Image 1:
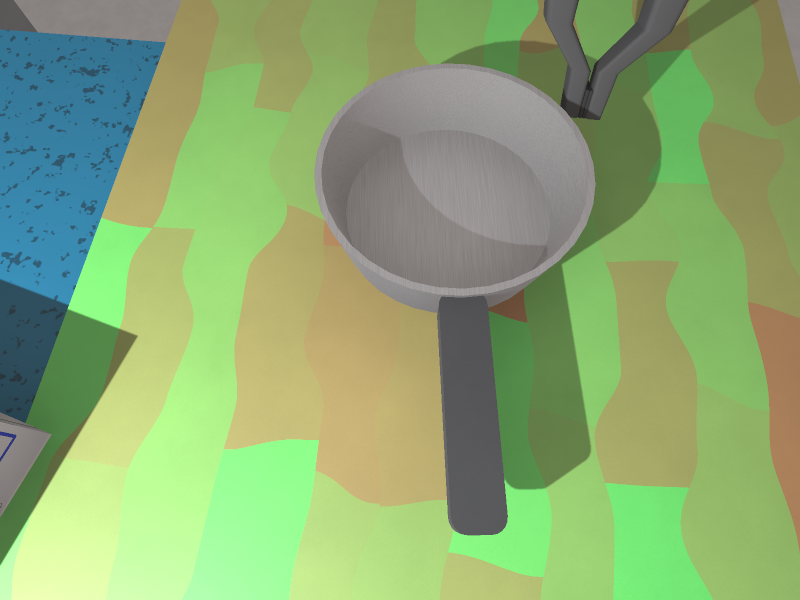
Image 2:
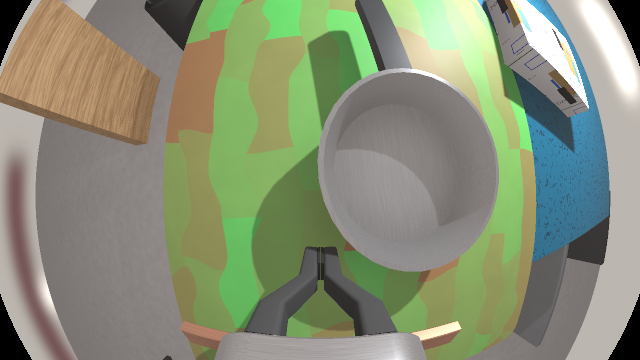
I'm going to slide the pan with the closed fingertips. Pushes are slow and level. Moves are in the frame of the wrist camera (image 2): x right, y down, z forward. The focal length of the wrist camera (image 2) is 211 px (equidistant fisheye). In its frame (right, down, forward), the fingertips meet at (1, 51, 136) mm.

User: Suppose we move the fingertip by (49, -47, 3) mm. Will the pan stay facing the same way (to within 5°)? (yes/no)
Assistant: yes

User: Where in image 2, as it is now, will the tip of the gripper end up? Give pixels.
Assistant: (392, 185)
